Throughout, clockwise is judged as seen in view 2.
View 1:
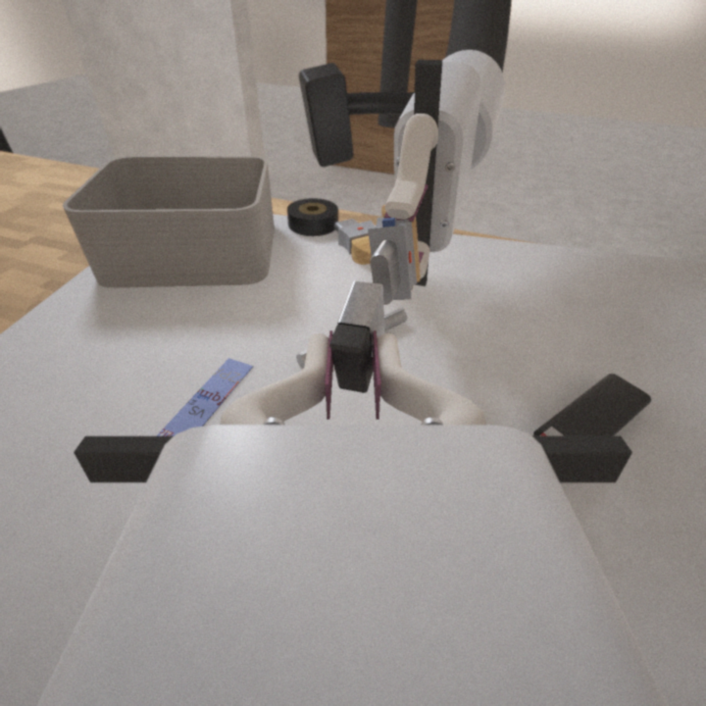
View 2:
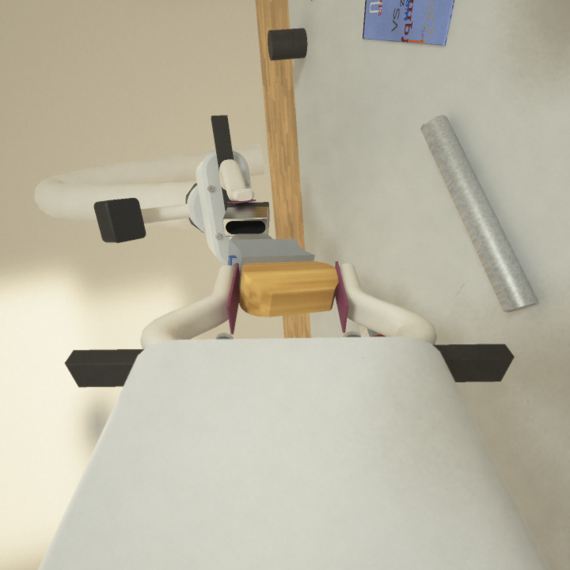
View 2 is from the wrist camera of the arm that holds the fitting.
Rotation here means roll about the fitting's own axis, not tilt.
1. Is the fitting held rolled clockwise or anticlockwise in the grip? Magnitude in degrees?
clockwise, 10 deg
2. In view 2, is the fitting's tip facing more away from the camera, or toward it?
away
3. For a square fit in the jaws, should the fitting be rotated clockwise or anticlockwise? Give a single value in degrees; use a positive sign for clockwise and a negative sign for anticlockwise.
-10
